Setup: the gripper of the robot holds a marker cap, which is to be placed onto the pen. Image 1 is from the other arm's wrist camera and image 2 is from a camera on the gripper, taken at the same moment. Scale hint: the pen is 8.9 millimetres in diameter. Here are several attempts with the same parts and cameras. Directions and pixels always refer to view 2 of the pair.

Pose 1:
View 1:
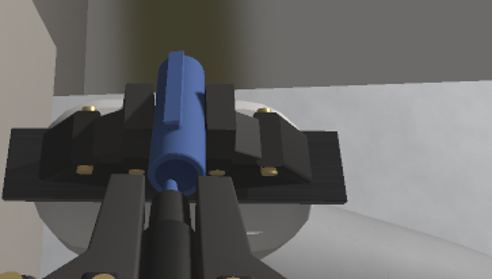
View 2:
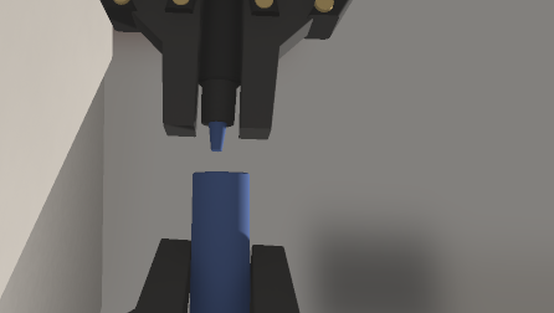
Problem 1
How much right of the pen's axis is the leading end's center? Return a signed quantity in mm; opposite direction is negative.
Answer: 1

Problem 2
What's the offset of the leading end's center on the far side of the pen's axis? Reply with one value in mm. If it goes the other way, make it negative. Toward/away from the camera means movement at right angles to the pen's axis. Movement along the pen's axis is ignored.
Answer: -2

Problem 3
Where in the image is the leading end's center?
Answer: (221, 172)

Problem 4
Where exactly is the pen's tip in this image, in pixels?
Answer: (216, 150)

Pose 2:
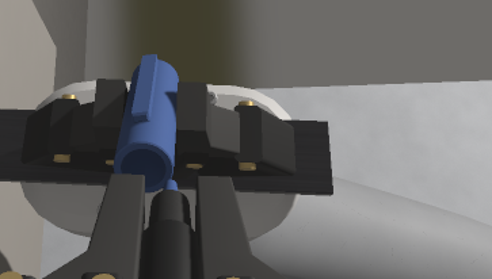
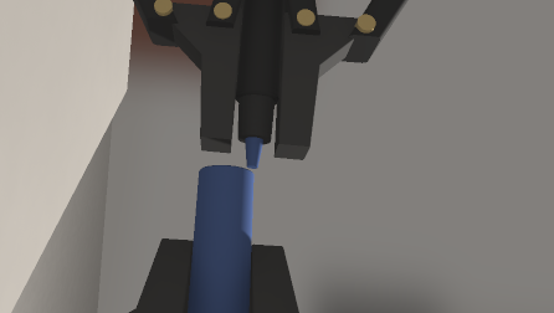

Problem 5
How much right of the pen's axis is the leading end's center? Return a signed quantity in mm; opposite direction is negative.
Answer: -6

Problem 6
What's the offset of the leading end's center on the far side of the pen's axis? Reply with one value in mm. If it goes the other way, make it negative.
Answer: 3

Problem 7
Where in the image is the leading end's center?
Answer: (226, 172)

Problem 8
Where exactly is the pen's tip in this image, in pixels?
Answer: (252, 167)

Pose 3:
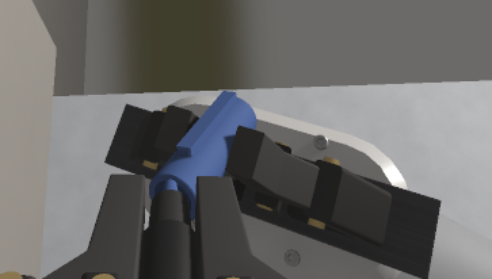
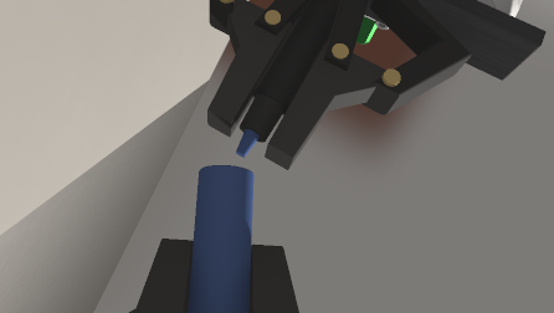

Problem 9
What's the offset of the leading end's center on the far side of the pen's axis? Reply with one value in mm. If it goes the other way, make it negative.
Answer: -11

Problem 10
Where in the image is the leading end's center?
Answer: (226, 172)

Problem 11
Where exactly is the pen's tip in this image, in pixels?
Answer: (240, 154)
